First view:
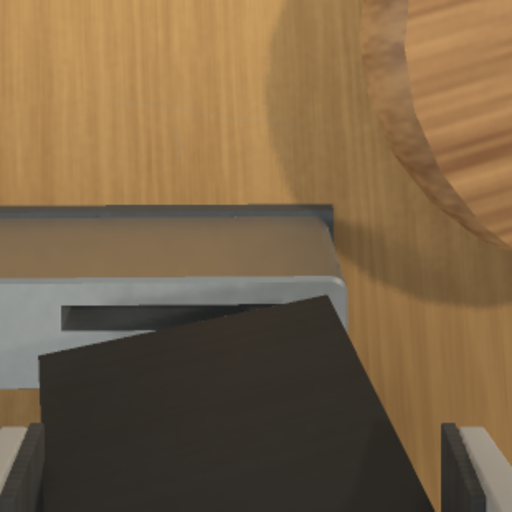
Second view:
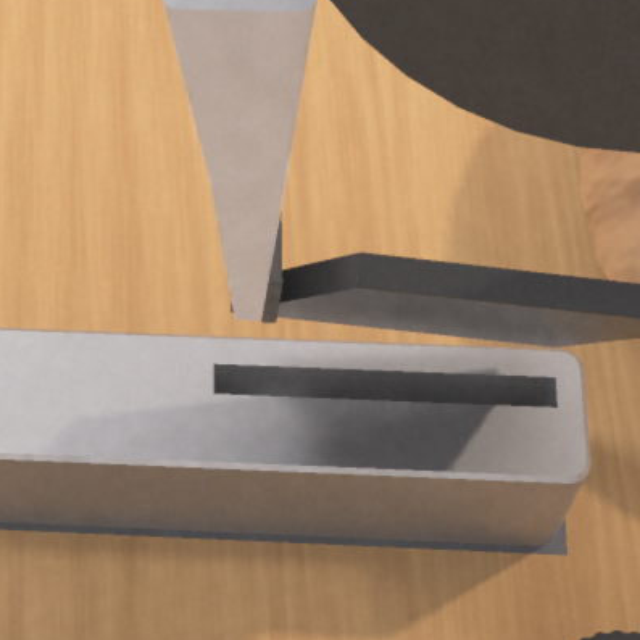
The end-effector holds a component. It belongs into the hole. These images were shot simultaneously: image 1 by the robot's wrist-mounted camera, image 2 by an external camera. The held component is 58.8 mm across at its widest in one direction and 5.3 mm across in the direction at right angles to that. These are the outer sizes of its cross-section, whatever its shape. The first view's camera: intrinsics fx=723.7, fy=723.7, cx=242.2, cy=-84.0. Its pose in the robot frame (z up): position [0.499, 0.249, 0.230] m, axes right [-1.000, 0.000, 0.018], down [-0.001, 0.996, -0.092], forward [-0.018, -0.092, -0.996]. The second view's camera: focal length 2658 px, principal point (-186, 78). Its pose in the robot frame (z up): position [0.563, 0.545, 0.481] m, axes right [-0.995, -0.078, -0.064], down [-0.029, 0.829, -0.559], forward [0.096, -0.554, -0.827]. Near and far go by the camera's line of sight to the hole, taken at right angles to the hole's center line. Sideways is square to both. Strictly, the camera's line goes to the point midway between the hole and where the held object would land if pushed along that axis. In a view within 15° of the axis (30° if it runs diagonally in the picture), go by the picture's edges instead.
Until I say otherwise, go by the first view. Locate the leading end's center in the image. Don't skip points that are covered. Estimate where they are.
(190, 332)
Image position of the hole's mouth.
(194, 317)
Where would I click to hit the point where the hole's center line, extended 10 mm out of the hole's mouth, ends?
(191, 343)
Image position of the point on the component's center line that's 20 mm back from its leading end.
(216, 428)
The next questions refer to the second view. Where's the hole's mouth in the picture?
(383, 385)
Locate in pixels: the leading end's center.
(395, 314)
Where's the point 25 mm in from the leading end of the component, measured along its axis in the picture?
(456, 304)
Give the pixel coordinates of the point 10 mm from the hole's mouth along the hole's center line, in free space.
(390, 363)
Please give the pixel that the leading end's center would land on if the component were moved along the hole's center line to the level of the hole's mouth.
(383, 353)
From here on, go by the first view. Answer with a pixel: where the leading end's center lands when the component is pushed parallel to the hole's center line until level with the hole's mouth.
(194, 289)
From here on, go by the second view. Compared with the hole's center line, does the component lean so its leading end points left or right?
left
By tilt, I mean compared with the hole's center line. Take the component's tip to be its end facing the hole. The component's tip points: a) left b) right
a
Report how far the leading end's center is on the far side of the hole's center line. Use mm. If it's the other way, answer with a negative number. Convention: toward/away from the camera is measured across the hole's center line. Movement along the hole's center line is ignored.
5.9
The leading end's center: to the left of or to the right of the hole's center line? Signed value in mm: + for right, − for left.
-1.6
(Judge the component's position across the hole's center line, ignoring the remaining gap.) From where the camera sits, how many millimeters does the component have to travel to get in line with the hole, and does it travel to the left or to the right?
1.6 mm, to the right
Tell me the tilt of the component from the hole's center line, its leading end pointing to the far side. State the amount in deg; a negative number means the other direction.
14
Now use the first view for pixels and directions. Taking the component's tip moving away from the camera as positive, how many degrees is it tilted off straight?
-18°
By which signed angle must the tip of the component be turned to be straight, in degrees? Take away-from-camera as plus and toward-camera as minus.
+18°
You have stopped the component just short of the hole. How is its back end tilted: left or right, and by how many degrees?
Right, 17°
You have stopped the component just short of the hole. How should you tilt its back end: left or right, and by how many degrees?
Left, 17°
